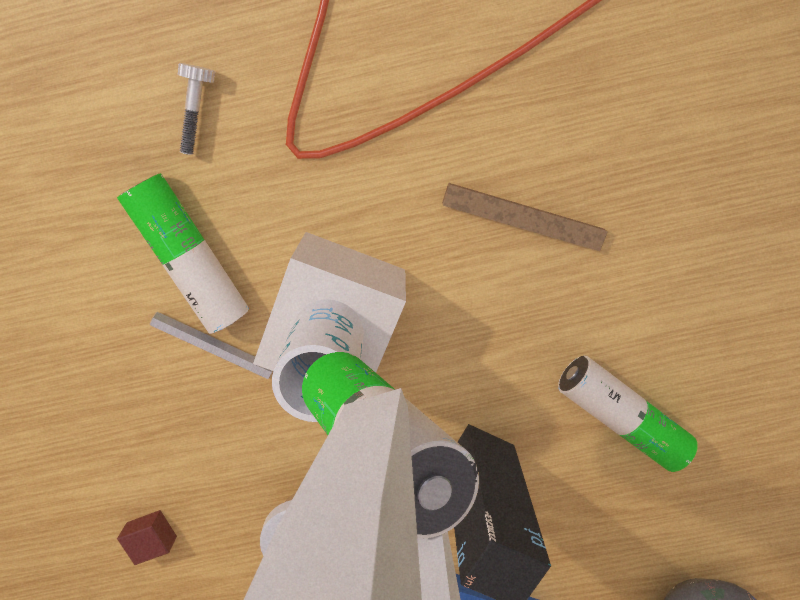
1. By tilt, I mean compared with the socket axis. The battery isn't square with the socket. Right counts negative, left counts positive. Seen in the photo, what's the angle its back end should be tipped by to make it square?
19°
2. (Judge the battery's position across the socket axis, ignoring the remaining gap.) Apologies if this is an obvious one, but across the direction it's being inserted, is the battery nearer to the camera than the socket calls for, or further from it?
nearer
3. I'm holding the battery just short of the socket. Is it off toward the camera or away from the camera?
It's off toward the camera.
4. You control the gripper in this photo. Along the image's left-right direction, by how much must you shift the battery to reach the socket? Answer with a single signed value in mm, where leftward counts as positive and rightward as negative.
+6.9 mm
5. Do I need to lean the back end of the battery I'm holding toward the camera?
No.
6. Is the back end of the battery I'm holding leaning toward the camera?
Yes.
